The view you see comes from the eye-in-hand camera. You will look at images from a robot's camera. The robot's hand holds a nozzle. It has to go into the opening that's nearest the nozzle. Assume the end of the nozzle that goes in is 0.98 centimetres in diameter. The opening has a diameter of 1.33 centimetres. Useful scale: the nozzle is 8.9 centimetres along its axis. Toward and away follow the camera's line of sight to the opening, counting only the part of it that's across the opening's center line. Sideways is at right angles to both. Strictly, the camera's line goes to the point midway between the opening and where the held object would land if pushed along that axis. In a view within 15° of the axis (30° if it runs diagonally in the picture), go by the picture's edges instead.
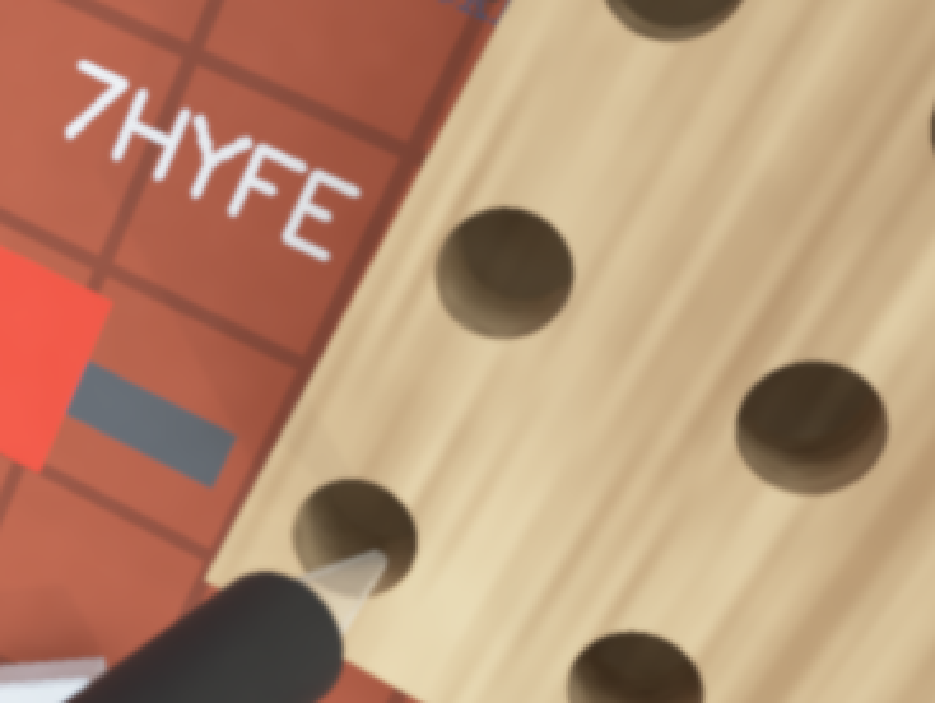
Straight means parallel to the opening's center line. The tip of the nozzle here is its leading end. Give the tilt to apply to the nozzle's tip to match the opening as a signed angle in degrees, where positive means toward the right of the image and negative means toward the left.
-12°
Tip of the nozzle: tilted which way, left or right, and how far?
12° to the right
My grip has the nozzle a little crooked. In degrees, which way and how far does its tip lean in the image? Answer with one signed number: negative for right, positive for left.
-12°
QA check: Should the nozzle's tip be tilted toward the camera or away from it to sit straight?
The tip should be tilted 9° away from the camera.
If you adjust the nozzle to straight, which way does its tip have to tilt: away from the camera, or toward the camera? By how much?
Away from the camera, 9 degrees
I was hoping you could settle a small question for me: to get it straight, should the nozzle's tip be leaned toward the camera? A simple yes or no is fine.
No
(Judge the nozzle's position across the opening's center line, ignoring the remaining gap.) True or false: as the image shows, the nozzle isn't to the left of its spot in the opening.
True
